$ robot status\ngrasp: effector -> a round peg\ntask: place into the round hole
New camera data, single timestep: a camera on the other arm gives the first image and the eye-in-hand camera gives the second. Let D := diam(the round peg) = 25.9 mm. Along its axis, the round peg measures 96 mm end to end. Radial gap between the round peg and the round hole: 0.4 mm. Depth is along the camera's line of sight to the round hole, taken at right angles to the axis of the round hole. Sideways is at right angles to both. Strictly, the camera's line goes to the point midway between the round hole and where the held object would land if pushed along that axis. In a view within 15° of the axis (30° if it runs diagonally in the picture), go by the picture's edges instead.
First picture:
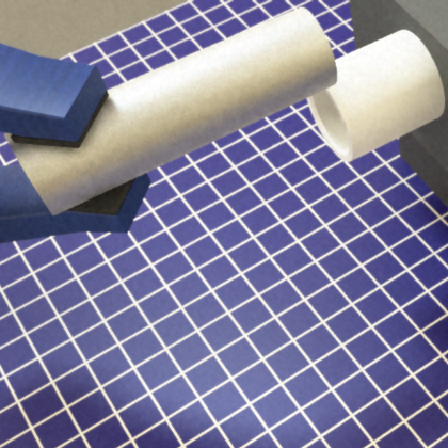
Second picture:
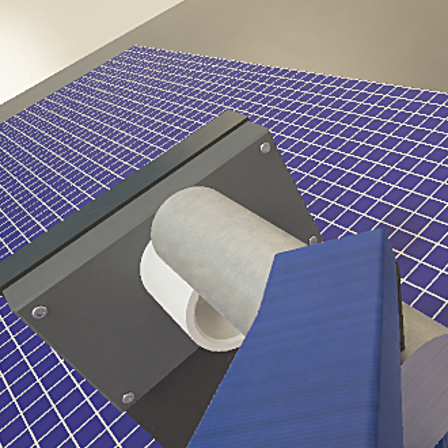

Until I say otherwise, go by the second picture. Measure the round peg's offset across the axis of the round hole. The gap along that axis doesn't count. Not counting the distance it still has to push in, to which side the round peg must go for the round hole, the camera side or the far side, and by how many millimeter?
To the far side, 31.2 mm.
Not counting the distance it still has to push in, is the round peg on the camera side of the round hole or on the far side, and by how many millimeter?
On the camera side, 31.2 mm.
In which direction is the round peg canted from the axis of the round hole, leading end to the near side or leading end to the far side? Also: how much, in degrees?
0 degrees
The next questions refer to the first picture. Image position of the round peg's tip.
[317, 47]
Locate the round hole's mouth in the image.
[328, 118]
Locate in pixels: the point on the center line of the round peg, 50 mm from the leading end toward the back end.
[175, 110]
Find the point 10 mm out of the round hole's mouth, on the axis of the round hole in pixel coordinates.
[303, 129]
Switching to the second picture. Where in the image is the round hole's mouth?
[235, 304]
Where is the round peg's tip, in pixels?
[194, 228]
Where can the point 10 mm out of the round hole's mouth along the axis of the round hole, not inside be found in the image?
[250, 317]
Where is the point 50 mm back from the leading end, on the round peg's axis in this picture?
[285, 295]
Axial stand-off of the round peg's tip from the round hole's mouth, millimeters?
0.2 mm
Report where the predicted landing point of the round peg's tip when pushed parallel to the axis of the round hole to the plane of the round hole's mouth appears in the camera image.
[193, 227]
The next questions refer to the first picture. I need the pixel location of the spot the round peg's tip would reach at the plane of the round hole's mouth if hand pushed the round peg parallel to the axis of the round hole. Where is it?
[317, 47]
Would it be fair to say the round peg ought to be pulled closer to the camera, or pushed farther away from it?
pushed
